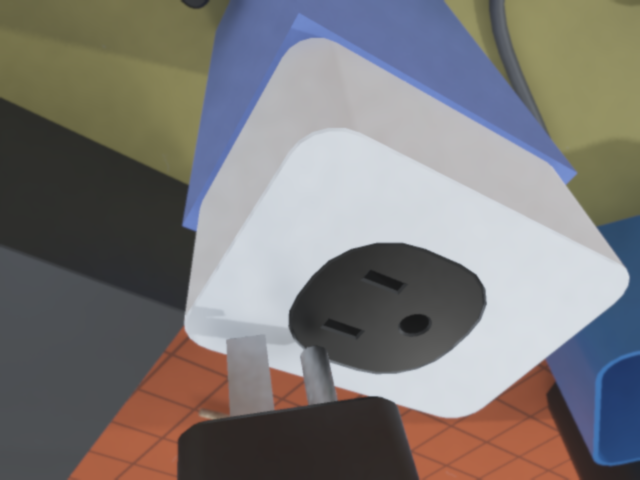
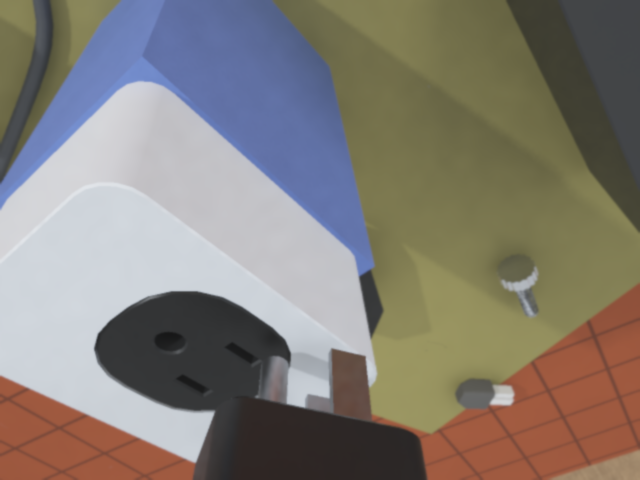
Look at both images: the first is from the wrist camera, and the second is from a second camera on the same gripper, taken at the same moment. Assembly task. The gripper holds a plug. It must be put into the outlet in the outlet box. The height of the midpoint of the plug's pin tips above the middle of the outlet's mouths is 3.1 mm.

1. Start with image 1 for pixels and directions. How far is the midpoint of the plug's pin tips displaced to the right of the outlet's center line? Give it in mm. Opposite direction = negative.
-19.2
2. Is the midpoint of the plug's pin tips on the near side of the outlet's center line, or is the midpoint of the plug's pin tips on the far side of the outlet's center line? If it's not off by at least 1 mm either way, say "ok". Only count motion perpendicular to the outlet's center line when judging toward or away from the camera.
Far side
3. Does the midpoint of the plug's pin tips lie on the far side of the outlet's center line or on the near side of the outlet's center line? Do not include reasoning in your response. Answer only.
Far side
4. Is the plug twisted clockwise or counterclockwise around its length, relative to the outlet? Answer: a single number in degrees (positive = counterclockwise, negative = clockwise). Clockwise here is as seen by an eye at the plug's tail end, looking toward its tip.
31
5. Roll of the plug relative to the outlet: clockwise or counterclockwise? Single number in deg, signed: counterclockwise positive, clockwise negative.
31
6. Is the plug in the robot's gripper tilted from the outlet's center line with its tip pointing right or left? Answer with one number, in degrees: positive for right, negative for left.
-5
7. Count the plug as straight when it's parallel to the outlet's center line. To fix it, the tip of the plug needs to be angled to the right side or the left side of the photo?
It needs to be angled to the right side.
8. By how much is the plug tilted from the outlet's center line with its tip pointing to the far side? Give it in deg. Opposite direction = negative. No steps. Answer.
-3
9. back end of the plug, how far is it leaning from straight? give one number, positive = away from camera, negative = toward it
+3°
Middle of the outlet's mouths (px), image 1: (387, 315)
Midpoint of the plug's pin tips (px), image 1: (279, 356)
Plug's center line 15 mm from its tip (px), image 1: (290, 438)
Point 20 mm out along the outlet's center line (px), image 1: (411, 419)
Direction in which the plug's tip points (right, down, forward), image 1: [-0.17, -0.67, 0.72]
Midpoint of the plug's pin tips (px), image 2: (307, 370)
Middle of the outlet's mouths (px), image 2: (195, 358)
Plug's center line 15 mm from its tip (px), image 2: (306, 446)
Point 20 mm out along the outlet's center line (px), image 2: (183, 466)
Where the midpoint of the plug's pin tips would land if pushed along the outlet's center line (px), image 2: (305, 356)
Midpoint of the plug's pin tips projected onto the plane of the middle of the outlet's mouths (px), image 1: (278, 342)
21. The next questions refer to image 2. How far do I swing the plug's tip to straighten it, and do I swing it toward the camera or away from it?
4°, toward the camera
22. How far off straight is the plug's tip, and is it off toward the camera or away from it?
4°, away from the camera
